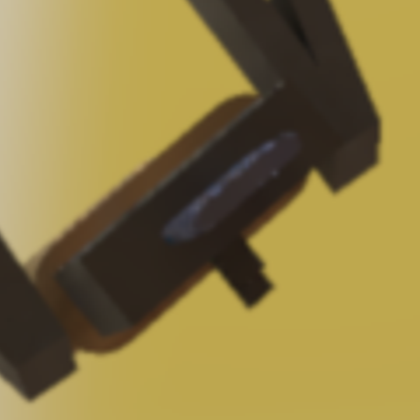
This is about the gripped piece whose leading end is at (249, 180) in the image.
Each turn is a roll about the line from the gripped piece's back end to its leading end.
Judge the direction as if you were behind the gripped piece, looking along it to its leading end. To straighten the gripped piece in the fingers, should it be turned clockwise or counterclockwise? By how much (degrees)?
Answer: counterclockwise, 7°
